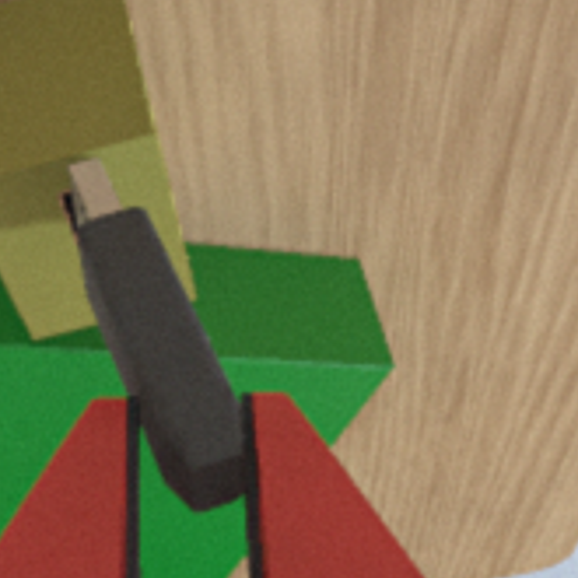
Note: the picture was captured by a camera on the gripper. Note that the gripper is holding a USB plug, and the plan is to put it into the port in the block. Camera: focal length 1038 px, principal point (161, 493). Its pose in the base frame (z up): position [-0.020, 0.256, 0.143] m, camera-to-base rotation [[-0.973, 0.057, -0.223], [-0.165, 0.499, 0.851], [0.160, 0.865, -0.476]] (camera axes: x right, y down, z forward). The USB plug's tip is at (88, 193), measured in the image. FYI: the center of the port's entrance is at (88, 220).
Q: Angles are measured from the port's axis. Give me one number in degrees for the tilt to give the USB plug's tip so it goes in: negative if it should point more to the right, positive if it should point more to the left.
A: -10°

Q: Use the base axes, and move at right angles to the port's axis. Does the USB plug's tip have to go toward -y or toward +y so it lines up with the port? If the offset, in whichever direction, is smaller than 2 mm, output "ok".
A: +y

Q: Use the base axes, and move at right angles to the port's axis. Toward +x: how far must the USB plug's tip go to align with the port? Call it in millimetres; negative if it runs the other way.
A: -0.7

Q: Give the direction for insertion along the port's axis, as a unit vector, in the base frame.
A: [0.00, 0.00, -1.00]

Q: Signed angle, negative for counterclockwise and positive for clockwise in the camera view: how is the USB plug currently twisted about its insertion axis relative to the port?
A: 8°

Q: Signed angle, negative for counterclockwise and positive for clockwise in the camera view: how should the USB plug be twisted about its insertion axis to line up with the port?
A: -8°

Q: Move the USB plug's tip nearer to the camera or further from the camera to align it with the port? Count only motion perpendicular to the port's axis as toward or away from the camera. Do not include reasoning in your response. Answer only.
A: Further

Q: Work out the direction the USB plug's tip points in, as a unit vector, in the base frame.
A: [0.17, 0.06, -0.98]

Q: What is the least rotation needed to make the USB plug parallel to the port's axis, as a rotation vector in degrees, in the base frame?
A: [-3, 10, 0]

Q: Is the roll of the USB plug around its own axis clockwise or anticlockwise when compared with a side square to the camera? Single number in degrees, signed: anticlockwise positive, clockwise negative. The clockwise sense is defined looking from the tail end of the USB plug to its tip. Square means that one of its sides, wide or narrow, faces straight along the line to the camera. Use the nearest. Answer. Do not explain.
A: -12
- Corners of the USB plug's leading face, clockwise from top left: (67, 165), (99, 155), (107, 220), (77, 228)
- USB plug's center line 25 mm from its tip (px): (146, 324)
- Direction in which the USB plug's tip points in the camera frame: [-0.33, -0.81, 0.48]

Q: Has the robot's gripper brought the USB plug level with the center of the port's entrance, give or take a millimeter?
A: Yes
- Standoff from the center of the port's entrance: 0.6 mm
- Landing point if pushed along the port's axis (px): (87, 190)
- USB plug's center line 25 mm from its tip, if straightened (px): (112, 335)
